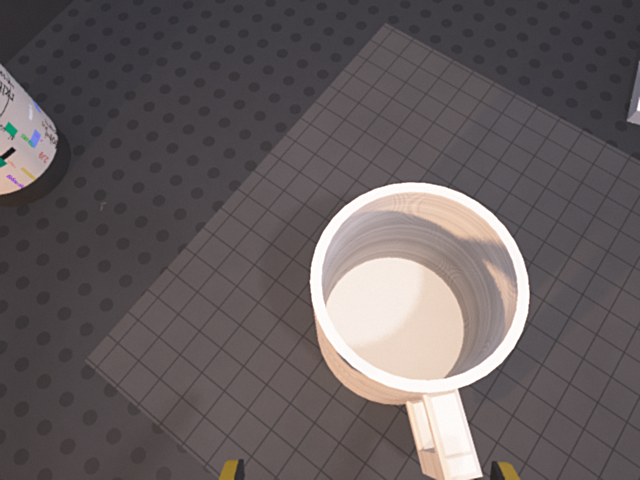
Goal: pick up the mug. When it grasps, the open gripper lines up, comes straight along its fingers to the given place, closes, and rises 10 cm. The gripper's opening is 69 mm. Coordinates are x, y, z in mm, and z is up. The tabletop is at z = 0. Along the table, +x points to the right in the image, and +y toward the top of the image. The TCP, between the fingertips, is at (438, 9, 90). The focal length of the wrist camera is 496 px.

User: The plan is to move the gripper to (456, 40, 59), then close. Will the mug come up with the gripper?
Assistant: Yes

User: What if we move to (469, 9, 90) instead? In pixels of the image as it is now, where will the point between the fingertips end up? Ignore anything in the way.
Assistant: (479, 468)

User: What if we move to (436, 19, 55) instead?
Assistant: (354, 431)

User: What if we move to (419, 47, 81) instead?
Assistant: (304, 338)
